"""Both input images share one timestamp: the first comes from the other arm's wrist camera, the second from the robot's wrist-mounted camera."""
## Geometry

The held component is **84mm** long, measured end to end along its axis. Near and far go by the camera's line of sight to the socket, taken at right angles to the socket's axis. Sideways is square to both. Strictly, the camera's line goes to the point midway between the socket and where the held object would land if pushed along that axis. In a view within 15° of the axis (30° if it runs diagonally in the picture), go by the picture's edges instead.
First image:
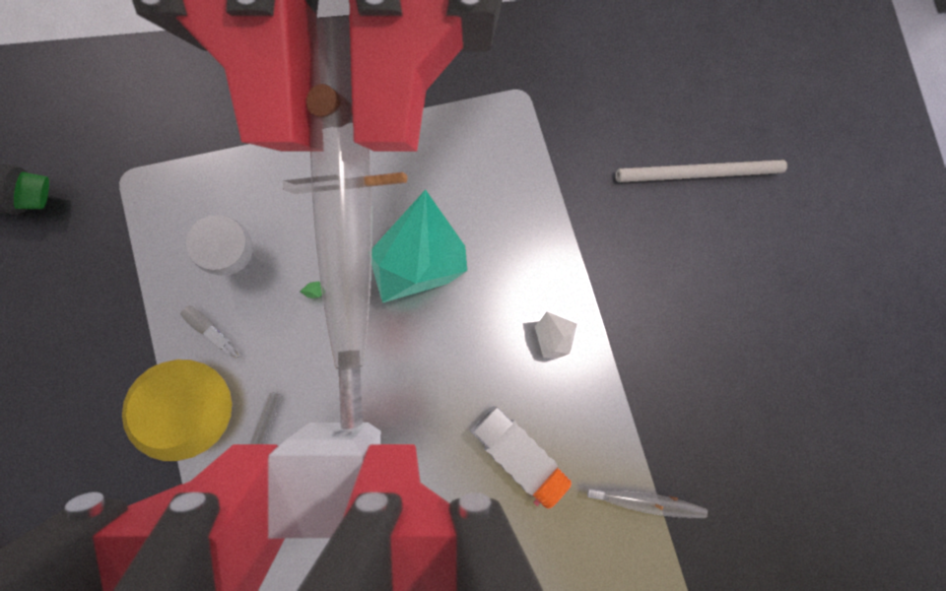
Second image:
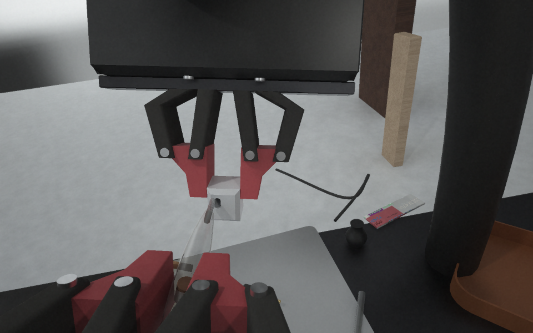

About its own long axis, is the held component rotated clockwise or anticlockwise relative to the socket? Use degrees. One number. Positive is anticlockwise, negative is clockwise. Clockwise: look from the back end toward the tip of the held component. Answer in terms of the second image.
-14

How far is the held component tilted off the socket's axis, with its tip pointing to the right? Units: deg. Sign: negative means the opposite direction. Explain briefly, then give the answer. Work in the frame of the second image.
Tip at [212, 202]
50 mm back along its center line: [190, 276]
If it were straight, that would be at [183, 275]
The difference has a component of 6.3 px to the right
At about 2.87 px/mm, that's 6.3 / 2.87 = 2.2 mm
Its back end leans asin(2.2 / 50) = 3° that way, so its tip points to the left
Answer: -3

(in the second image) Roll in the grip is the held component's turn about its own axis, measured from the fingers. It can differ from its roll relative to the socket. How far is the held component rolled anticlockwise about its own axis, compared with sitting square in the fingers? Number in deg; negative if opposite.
-14
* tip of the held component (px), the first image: [351, 426]
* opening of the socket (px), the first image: [341, 432]
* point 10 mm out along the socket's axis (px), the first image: [342, 380]
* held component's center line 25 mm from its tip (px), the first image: [346, 294]
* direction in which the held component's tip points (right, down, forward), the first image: [0.05, 1.00, -0.02]
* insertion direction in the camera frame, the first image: [0.00, 1.00, -0.02]
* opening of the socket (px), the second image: [217, 203]
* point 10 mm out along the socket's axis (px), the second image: [213, 214]
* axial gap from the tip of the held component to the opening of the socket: 1.6 mm
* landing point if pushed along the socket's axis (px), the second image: [212, 200]
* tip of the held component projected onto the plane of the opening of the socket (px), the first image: [351, 434]
